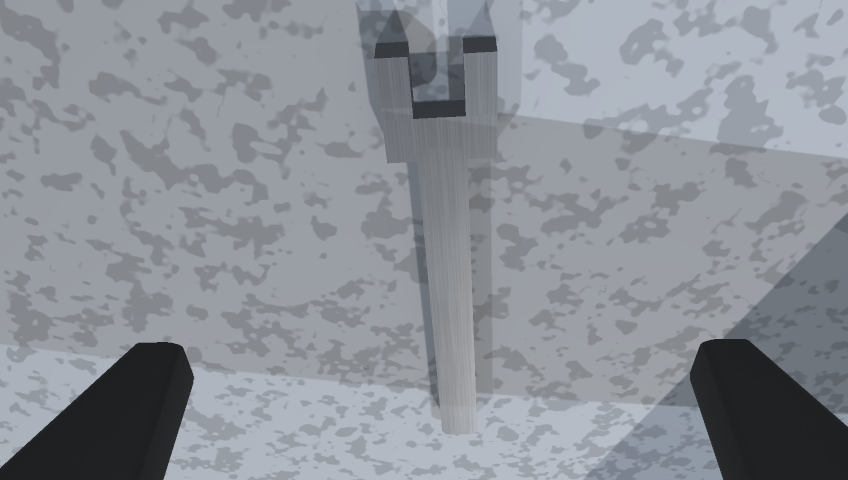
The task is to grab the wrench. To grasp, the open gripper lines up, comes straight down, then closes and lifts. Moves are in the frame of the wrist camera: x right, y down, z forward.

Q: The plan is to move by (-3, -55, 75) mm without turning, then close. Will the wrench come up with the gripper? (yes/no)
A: yes

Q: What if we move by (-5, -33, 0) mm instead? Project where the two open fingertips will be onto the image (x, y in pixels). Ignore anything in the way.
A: (161, 172) and (666, 167)
